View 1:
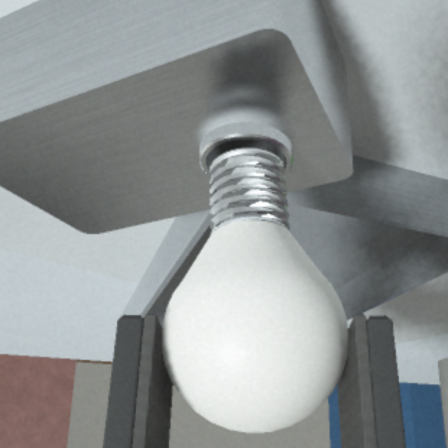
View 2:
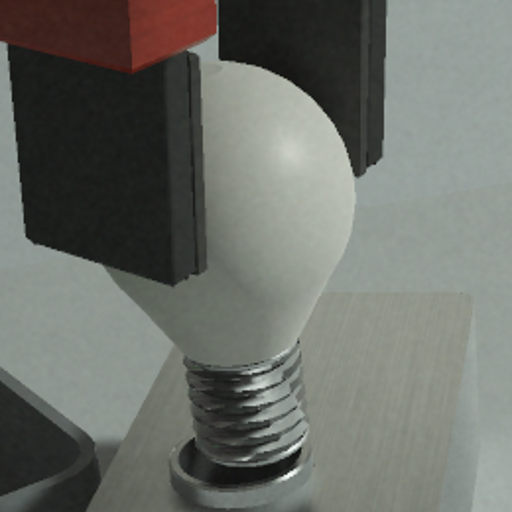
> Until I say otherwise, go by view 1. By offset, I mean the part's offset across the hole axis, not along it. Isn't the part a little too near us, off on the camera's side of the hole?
Yes
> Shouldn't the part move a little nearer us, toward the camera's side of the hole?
No
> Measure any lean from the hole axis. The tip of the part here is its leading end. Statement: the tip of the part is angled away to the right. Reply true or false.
false
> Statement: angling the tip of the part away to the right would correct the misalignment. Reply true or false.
true
